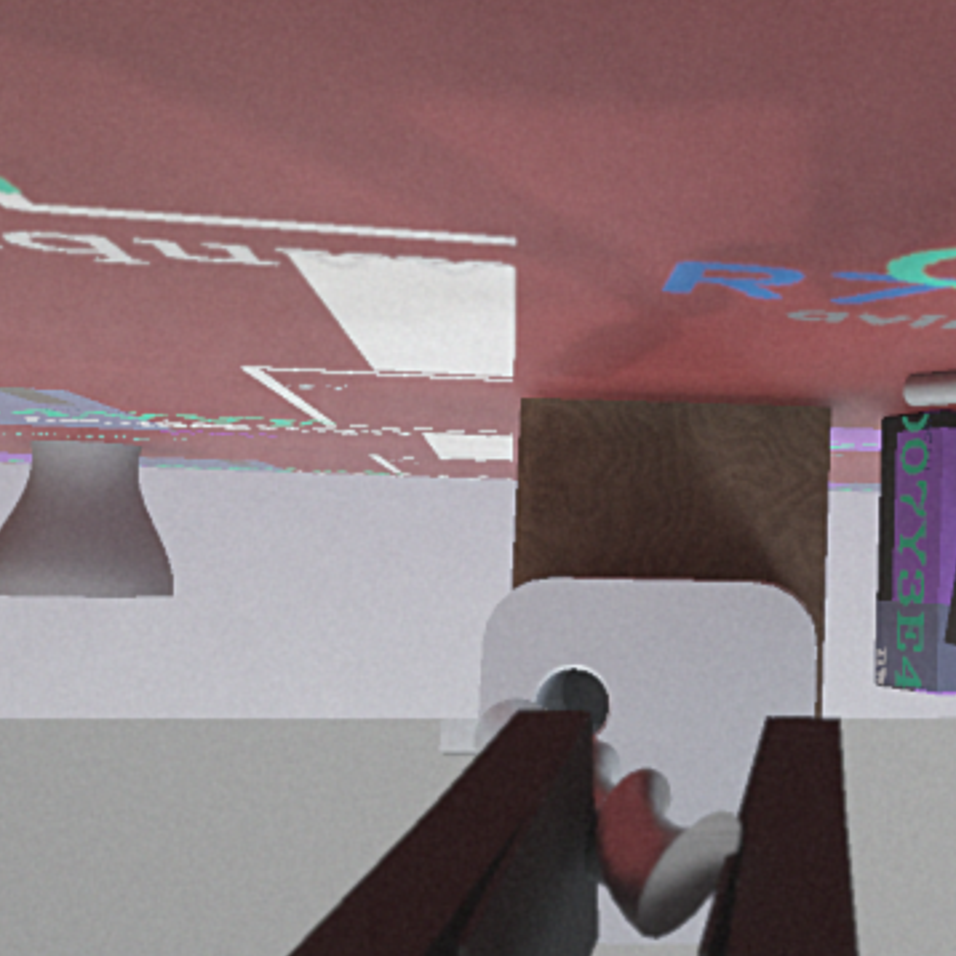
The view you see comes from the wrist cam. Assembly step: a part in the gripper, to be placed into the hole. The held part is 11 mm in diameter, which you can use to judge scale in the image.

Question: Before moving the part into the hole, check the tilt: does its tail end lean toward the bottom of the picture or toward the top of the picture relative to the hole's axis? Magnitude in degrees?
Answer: 1° up

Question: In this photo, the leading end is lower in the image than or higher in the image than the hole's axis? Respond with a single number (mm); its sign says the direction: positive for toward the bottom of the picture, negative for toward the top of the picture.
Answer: 1.6

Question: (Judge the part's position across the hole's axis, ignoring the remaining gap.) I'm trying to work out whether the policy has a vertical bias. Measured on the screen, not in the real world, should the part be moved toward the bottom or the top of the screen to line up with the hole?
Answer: Top

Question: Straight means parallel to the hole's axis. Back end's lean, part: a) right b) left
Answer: a

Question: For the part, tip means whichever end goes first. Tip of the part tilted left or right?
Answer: Left

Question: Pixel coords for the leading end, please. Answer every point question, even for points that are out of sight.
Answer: [513, 737]

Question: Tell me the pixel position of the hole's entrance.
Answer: [571, 705]

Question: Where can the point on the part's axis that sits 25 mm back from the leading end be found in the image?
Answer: [535, 754]

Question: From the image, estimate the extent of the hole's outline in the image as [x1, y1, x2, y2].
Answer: [534, 668, 608, 742]

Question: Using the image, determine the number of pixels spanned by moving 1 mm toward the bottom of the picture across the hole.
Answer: 6.2

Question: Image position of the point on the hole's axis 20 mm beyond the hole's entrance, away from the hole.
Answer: [553, 716]

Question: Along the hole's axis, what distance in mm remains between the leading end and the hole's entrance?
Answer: Can't tell exactly when looking along the axis: probably 24 to 53 mm. A look from the side would help.

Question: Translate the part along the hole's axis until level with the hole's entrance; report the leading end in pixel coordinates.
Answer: [549, 715]

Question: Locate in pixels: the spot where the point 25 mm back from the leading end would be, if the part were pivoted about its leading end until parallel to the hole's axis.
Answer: [478, 758]

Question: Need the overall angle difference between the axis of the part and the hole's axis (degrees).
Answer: 16
